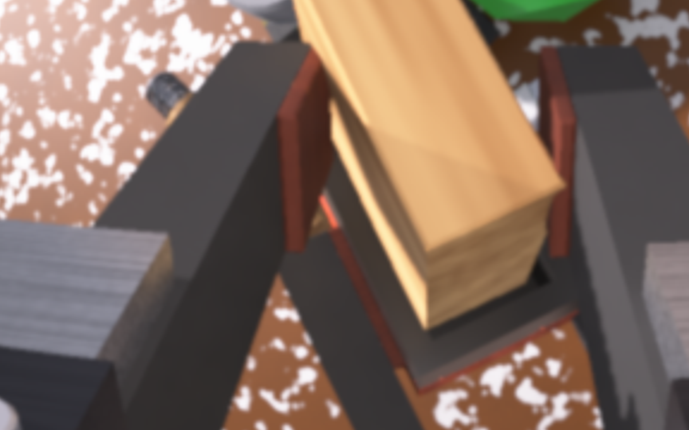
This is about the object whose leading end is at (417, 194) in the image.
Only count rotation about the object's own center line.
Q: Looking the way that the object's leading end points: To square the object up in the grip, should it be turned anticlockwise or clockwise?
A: Clockwise

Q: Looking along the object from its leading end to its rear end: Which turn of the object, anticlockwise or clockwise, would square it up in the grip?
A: Anticlockwise

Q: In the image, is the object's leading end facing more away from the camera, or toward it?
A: Away

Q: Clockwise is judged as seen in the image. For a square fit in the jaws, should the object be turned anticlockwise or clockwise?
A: Clockwise
